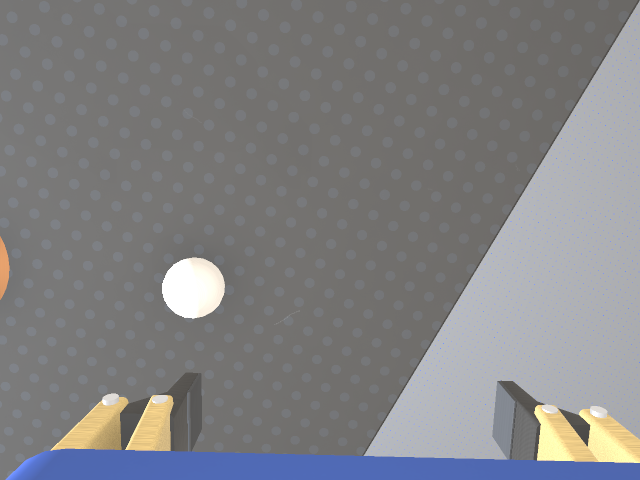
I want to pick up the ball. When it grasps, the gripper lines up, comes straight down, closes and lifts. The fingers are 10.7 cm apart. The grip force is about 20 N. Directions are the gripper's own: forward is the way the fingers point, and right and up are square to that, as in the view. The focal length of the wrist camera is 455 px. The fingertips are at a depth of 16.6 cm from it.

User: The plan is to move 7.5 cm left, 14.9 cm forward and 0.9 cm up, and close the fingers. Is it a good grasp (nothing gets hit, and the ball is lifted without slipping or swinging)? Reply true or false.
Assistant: true

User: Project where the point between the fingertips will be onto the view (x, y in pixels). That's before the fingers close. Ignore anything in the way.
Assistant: [226, 280]
